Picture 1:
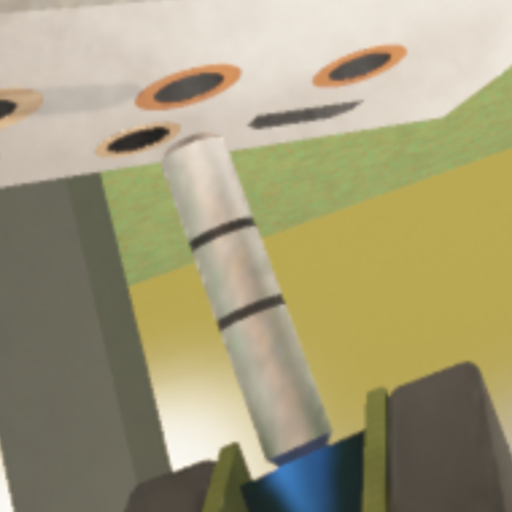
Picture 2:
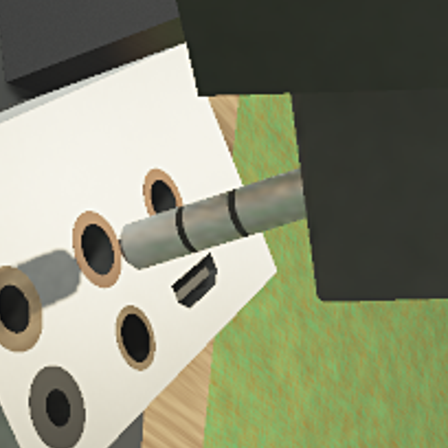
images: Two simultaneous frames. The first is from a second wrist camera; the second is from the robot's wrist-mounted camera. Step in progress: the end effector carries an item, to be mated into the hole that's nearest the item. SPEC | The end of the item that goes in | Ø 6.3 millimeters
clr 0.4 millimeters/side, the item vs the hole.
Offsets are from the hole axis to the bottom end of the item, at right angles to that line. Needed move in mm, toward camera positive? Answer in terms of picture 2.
-0.9 mm
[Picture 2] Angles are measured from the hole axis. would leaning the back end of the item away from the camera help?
no
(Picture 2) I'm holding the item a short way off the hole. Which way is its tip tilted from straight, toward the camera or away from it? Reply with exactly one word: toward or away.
toward
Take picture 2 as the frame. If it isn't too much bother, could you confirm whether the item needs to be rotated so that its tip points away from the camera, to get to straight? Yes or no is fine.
Yes
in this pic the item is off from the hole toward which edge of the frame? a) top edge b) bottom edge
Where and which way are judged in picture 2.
b
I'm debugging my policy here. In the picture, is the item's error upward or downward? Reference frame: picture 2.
Downward
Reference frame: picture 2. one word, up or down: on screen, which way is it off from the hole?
down
